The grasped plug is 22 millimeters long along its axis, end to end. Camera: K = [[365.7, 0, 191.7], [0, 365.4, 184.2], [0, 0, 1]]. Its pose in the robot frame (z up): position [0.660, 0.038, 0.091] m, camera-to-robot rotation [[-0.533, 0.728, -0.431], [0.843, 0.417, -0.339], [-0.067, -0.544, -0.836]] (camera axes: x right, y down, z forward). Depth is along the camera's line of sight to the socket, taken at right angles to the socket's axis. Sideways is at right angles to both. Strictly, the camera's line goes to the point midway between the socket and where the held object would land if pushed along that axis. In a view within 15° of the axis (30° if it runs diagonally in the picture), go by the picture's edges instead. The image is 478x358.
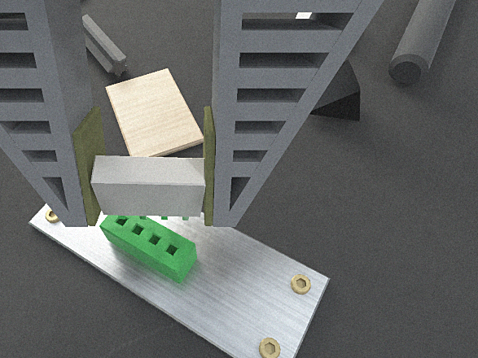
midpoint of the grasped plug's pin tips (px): x=154, y=216
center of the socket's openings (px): x=145, y=234
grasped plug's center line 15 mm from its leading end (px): x=151, y=187
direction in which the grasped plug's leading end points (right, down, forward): [-0.05, 0.48, 0.88]
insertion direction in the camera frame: [0.07, 0.54, 0.84]
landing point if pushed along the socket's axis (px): x=155, y=221
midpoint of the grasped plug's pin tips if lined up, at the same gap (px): x=143, y=229

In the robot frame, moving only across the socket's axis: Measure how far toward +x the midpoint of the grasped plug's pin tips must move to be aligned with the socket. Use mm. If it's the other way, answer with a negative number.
+4

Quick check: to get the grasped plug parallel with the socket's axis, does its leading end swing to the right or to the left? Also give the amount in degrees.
4.7° right

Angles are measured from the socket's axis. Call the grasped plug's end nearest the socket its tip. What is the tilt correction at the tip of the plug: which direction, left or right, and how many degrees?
Right, 4.7°

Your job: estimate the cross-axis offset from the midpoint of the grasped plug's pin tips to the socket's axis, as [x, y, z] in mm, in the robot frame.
[4.0, -0.1, 0.0]

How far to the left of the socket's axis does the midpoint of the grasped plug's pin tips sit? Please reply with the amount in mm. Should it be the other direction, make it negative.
-3

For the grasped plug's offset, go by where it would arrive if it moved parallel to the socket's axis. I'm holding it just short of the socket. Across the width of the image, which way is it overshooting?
To the right.

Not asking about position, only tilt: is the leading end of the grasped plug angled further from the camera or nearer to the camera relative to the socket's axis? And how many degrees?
6.6° further

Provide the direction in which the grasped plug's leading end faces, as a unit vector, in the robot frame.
[0.00, -0.14, -0.99]

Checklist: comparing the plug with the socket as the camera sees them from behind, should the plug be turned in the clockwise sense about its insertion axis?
Yes

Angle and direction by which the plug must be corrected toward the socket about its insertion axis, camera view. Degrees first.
32.3° clockwise

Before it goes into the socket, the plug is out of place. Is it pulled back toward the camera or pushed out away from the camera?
Pushed out

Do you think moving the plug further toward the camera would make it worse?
No
